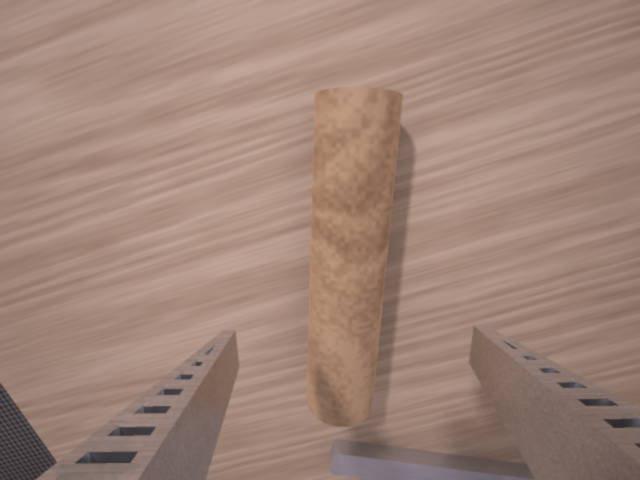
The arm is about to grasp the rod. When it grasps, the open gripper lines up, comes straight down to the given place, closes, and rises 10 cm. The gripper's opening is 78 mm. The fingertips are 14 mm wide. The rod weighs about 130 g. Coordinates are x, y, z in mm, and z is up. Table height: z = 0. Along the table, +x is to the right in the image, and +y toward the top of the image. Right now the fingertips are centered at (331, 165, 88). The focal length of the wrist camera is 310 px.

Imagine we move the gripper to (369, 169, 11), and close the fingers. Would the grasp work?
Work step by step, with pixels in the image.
Open fingertips: (337, 260) and (474, 258)
Their height above the table: 11 mm
Way in: a finger hits the rod at (340, 294).
Answer: No
